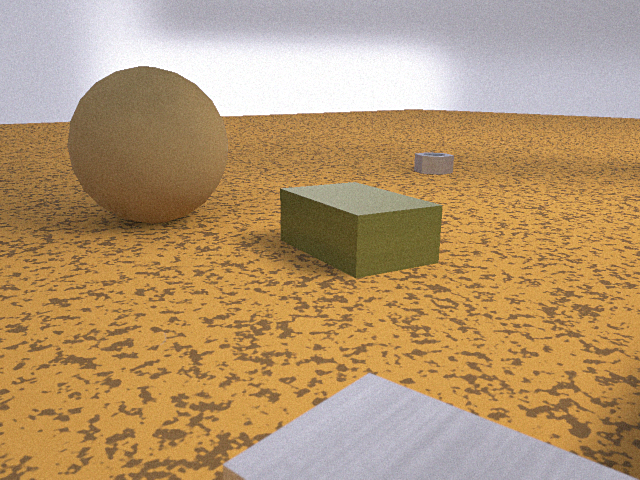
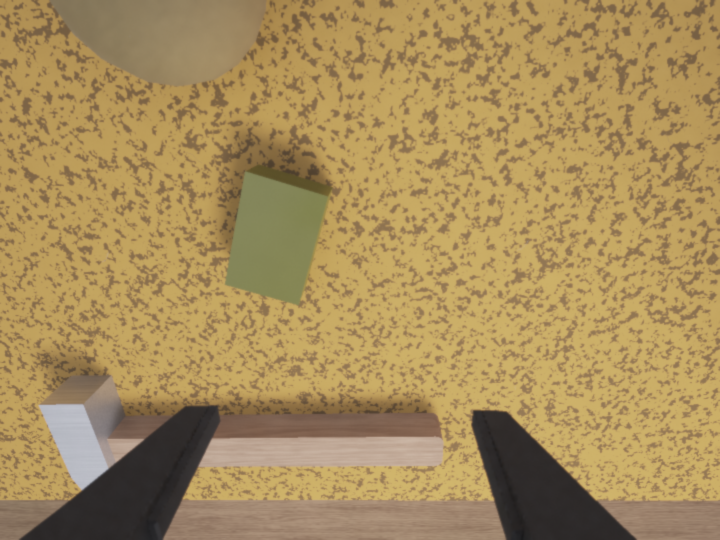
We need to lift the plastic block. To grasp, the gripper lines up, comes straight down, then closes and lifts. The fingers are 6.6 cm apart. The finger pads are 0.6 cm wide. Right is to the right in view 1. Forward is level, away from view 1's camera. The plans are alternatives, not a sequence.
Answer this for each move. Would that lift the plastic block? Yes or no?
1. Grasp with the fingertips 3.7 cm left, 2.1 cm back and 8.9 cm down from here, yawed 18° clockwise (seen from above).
No
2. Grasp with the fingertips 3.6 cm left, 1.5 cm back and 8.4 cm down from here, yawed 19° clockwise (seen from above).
No
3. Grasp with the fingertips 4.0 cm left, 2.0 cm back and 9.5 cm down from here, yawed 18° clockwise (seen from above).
Yes
